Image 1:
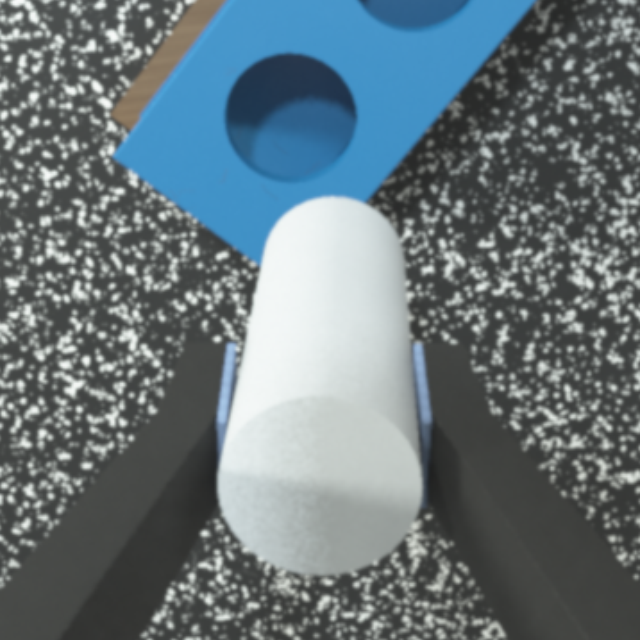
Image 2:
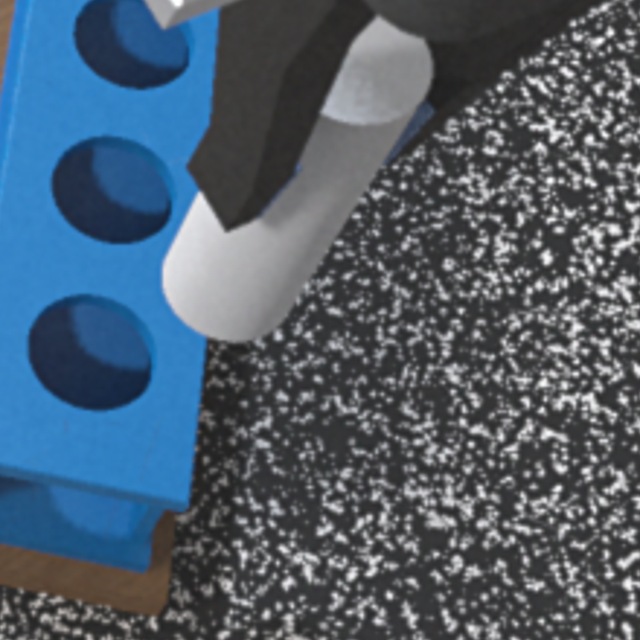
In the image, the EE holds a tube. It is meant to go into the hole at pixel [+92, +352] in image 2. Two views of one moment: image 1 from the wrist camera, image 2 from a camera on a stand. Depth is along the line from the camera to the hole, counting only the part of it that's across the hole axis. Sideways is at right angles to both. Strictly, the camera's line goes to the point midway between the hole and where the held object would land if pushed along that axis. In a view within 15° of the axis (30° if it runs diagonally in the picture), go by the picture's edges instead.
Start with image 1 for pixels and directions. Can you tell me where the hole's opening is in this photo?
(290, 119)
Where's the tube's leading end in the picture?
(334, 262)
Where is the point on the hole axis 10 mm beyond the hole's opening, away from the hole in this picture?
(287, 132)
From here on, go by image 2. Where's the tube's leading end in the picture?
(226, 286)
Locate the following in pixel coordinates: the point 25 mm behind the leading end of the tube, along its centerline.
(265, 215)
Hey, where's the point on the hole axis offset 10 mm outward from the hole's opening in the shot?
(103, 328)
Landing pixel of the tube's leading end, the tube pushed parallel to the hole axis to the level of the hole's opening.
(168, 388)
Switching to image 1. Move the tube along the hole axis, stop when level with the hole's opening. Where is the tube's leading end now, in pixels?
(338, 185)
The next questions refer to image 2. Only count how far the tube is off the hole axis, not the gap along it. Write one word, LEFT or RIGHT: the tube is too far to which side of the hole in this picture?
RIGHT
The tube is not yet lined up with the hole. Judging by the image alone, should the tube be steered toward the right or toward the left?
Toward the left
